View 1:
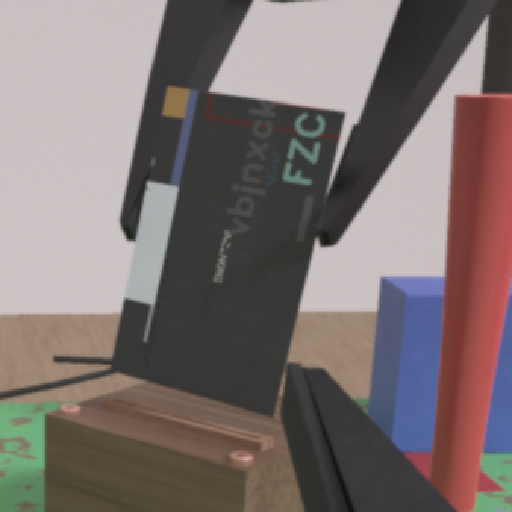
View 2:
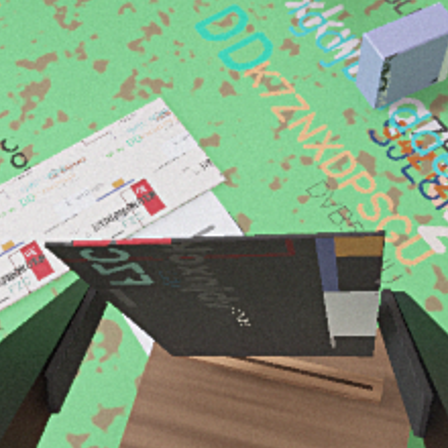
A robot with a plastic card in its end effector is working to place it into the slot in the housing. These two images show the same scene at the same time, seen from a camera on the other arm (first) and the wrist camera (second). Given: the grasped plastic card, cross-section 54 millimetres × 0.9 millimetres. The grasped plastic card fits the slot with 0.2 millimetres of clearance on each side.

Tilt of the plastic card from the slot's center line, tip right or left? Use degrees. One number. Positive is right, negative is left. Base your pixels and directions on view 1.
-10

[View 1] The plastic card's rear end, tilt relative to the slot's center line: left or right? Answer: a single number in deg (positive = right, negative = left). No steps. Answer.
10

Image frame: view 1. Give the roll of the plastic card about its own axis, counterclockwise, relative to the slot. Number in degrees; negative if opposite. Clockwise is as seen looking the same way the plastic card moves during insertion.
12

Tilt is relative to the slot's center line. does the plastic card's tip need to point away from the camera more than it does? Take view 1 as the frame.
yes
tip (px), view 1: (188, 393)
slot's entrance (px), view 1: (183, 418)
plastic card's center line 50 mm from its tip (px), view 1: (225, 226)
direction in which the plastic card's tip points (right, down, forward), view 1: [-0.18, 0.96, 0.23]
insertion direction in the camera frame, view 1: [0.00, 0.95, 0.31]
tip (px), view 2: (270, 355)
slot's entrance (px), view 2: (274, 365)
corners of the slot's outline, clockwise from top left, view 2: (185, 342), (369, 385), (368, 389), (184, 347)
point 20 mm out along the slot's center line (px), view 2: (275, 337)
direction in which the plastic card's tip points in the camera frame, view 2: [0.20, 0.25, 0.95]
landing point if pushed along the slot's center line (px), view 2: (270, 365)
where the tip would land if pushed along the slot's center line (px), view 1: (187, 418)
